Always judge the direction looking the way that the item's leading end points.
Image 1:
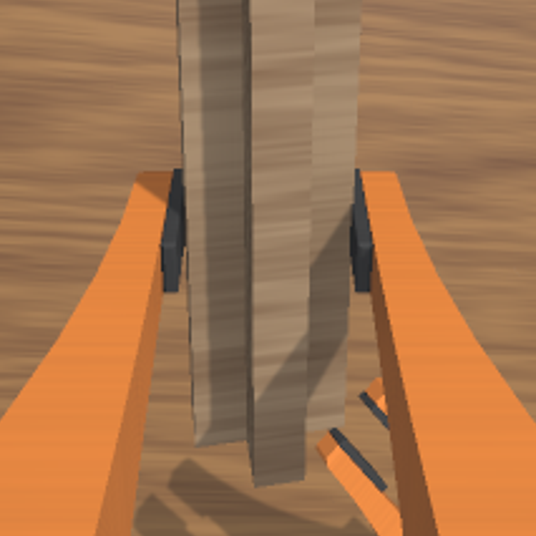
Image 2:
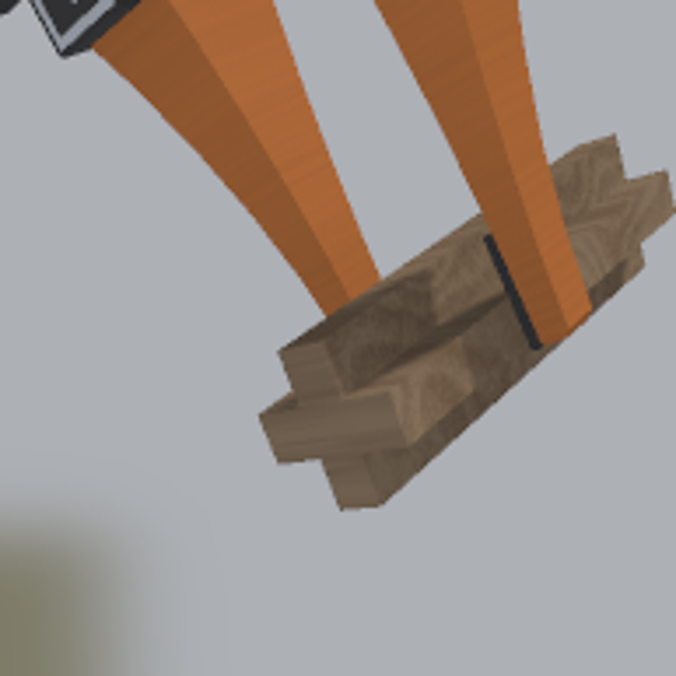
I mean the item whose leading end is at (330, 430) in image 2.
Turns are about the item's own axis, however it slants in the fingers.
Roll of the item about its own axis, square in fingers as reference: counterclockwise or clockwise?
counterclockwise
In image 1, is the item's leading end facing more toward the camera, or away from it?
away
